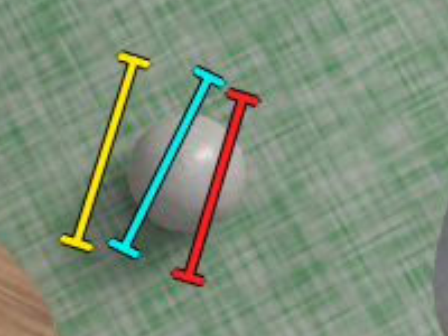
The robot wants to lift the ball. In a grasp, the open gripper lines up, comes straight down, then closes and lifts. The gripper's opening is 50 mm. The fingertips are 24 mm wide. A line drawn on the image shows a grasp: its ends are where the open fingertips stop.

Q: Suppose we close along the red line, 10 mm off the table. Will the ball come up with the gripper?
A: Yes.
